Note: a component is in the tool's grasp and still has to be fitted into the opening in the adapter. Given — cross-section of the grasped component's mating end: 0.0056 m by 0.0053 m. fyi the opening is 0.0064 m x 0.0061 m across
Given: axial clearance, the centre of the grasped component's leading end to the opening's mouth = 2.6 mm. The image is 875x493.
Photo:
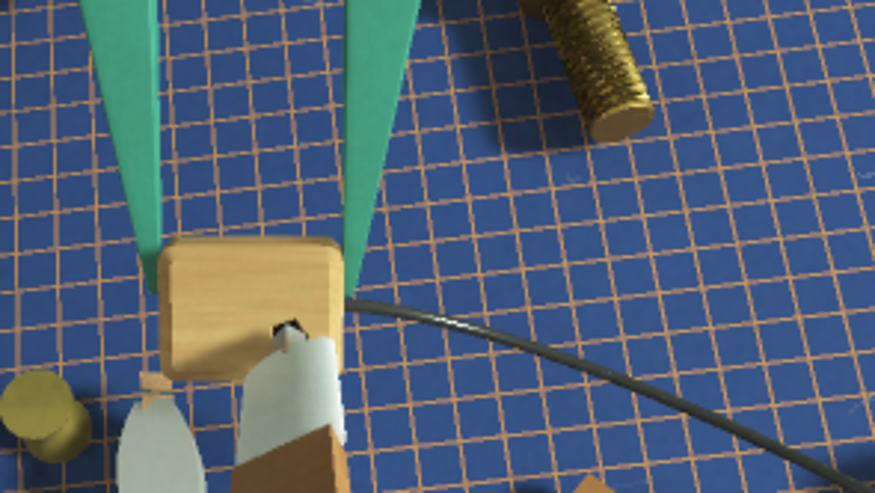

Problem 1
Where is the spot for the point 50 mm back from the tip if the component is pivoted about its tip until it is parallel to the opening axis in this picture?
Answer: (288, 415)
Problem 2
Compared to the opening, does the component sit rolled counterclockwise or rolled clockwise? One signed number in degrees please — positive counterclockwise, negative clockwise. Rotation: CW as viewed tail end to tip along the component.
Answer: +26
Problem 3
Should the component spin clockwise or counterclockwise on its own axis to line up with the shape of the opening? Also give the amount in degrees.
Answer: Clockwise, 26°
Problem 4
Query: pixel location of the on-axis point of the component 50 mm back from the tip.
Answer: (289, 443)
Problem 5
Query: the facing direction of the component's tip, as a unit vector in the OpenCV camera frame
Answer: [-0.03, -0.30, 0.95]
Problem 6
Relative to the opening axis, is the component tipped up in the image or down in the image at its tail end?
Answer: Down
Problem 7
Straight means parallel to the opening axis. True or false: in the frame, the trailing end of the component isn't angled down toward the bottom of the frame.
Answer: False
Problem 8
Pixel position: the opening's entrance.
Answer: (288, 338)
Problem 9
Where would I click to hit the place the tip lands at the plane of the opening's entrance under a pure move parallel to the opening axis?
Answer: (289, 337)
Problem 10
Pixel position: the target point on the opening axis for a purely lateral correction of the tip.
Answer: (288, 341)
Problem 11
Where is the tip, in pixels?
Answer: (289, 340)
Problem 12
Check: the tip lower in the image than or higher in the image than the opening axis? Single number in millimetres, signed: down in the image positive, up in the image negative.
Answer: -0.2
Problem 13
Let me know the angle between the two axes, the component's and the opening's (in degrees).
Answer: 5°
